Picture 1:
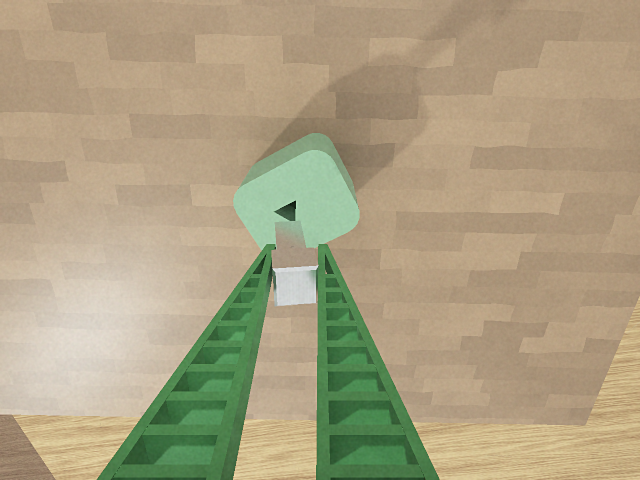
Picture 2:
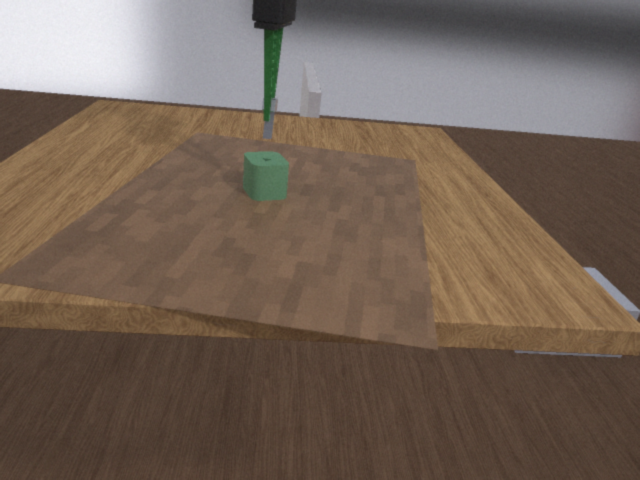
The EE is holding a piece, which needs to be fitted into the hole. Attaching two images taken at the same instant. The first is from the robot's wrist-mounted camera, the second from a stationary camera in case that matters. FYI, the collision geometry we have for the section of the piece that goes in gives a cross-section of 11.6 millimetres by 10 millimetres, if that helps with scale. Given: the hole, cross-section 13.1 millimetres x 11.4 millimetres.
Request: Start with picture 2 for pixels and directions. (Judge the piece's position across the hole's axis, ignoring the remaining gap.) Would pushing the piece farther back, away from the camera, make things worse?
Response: Yes
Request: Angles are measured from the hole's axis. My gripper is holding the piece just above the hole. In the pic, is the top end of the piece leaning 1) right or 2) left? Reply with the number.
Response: 1
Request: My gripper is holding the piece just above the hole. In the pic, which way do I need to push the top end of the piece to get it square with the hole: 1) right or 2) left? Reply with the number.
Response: 2
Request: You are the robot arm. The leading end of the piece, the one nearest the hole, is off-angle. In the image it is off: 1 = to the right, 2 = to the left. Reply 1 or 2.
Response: 2
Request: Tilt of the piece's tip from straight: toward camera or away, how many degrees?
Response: Toward, 7°
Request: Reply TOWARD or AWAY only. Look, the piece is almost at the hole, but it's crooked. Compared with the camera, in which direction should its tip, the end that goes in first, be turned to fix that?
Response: AWAY
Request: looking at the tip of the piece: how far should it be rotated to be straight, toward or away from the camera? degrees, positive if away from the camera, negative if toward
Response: +7°
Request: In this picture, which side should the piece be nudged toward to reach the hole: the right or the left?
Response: It should be nudged toward the right.
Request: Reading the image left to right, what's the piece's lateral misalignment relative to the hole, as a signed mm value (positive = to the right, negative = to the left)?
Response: -2.1 mm
